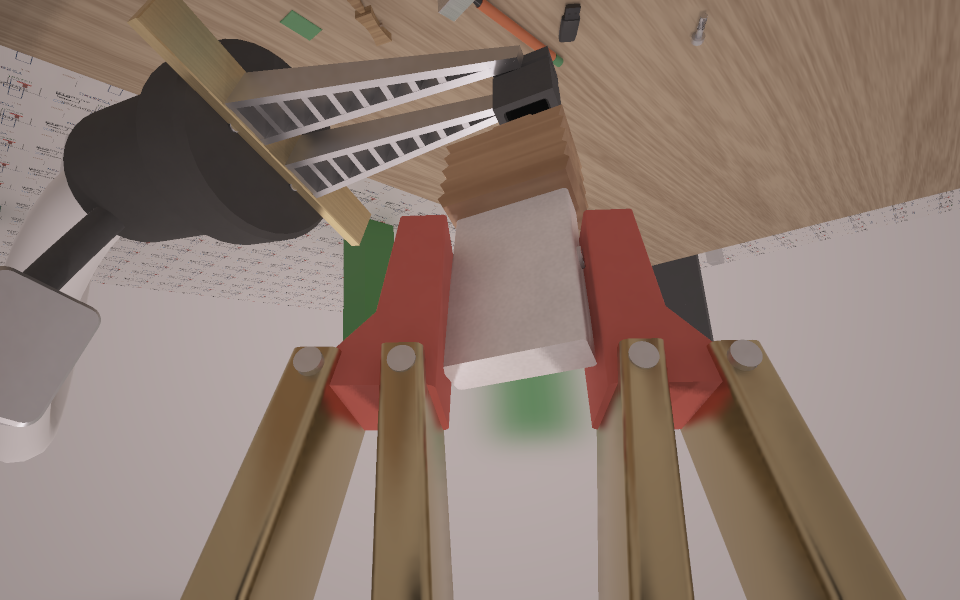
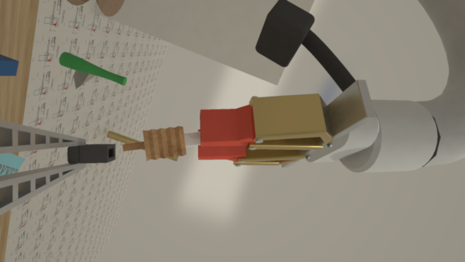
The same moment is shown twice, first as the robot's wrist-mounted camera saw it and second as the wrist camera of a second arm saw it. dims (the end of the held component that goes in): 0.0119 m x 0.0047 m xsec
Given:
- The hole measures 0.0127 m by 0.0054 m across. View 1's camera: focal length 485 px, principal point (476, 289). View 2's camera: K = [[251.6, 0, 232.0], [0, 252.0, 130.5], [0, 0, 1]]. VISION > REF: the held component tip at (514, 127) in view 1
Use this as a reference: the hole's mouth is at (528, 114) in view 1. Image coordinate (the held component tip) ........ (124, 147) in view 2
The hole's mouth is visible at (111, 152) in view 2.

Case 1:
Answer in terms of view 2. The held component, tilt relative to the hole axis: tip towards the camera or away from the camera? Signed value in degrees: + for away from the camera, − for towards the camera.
-1
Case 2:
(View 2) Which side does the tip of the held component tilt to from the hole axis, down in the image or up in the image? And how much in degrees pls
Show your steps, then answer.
Tip at (124, 147)
30 mm back along its center line: (170, 141)
If it were straight, that would be at (170, 146)
The difference has a component of 5.2 px up in the image
At about 1.45 px/mm, that's 5.2 / 1.45 = 3.6 mm
Its back end leans asin(3.6 / 30) = 7° that way, so its tip points down in the image
Answer: down, 7°
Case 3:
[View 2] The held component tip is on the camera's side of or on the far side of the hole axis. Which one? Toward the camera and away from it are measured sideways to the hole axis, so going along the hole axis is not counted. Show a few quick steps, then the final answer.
View 2: tip at (124, 147), hole at (111, 152)
View 1: tip at (514, 127), hole at (528, 114)
Let g be the gap along the axis, d the offset away from view 2's camera, and s the offset downward in view 2
s ≈ -3.5 mm
In view 2 it looks 7.8 mm out along the axis: 0.96 g + 0.26 d = 7.8
In view 1 it looks -4.1 mm across the axis (right is positive): 0.98 d + 0.19 s = -4.1
Solving: g = 9.1 mm, d = -3.5 mm
Answer: camera's side
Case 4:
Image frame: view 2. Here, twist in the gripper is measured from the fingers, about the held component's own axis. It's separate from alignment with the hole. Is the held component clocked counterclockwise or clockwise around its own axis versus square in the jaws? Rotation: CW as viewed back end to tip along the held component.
counterclockwise
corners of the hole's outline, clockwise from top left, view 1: (505, 114), (545, 99), (551, 114), (511, 128)
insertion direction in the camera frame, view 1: [0.02, -0.82, 0.57]
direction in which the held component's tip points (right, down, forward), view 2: [-0.97, 0.12, -0.20]
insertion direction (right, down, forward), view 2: [-0.98, 0.00, -0.18]
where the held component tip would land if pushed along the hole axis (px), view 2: (110, 147)
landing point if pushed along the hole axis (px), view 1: (513, 108)
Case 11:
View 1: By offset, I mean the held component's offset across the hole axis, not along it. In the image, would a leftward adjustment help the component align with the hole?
No
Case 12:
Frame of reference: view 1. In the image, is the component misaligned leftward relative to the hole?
Yes
